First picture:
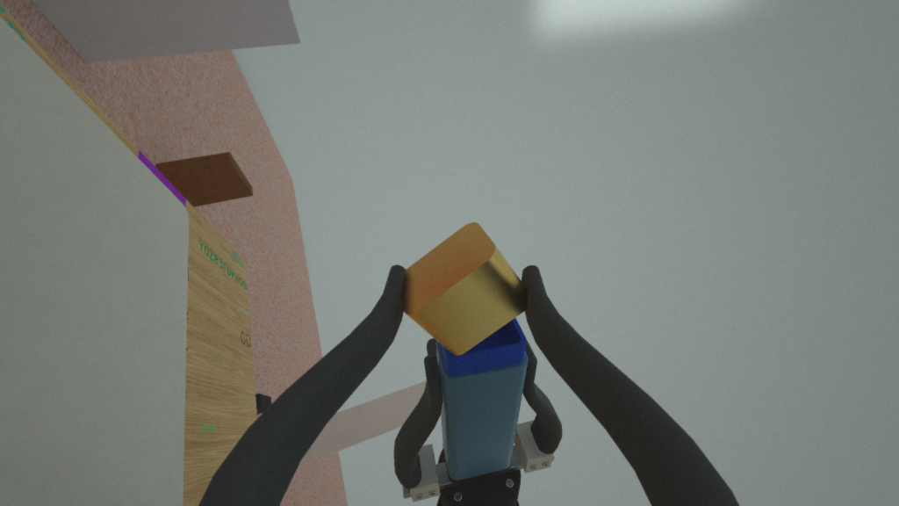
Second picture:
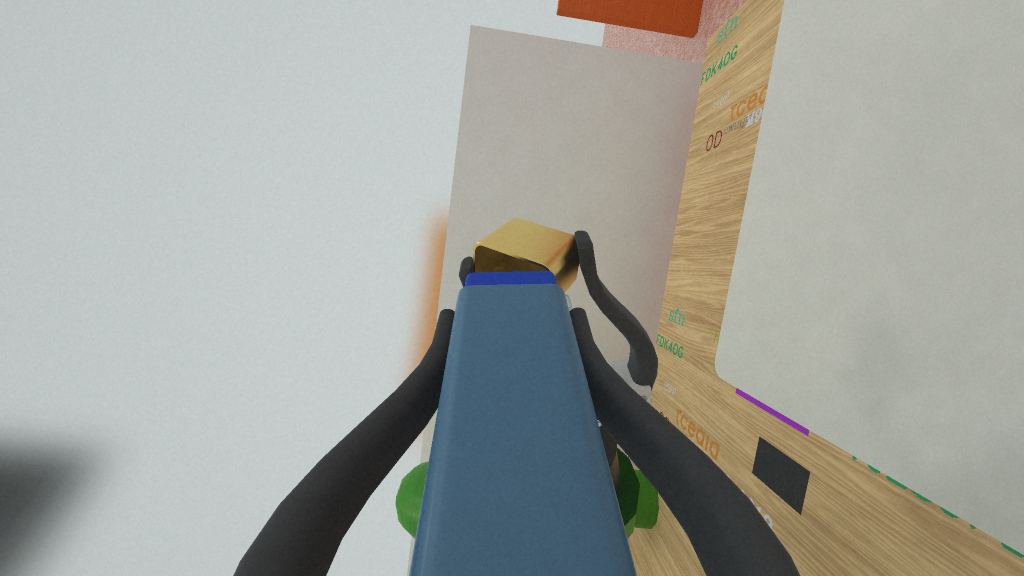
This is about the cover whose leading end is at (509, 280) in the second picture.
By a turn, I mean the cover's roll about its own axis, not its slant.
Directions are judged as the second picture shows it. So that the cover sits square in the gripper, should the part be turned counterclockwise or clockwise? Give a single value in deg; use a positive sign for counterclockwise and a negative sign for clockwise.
19.8
